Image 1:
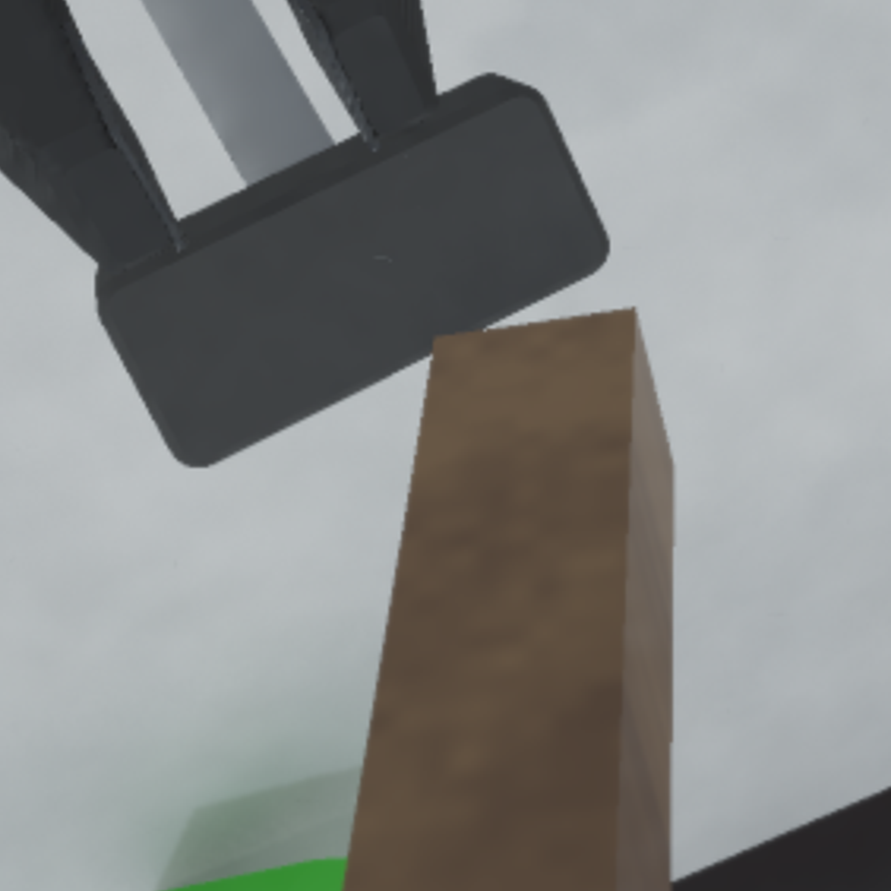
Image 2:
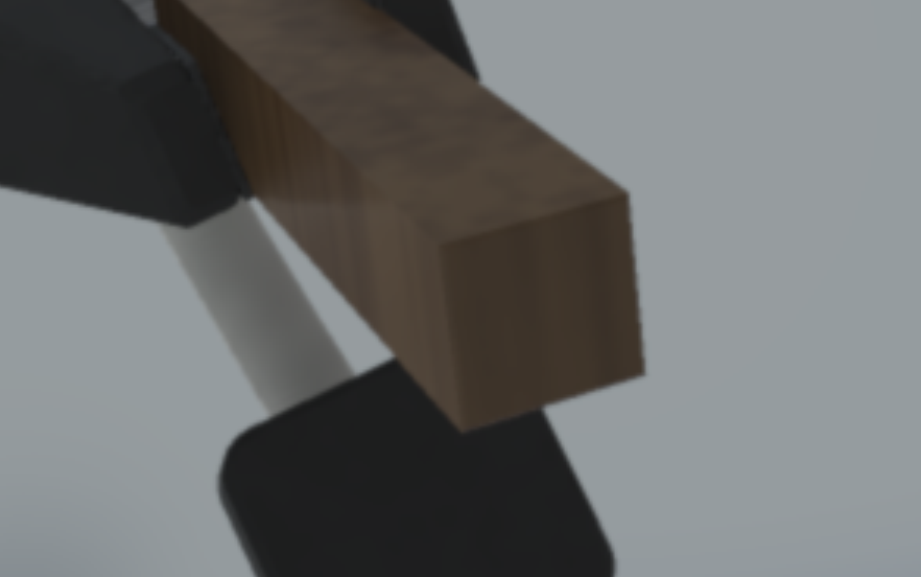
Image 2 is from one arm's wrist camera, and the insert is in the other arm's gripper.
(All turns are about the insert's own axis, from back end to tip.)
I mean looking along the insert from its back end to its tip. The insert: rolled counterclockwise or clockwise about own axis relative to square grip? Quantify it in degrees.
12.6° counterclockwise

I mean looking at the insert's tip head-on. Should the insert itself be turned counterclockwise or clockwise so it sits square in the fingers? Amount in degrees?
12.6° counterclockwise

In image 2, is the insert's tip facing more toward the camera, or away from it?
Toward

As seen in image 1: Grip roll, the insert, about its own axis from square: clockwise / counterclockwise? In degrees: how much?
12.6° counterclockwise

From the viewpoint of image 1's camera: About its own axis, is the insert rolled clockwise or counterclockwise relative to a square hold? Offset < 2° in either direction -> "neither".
Counterclockwise
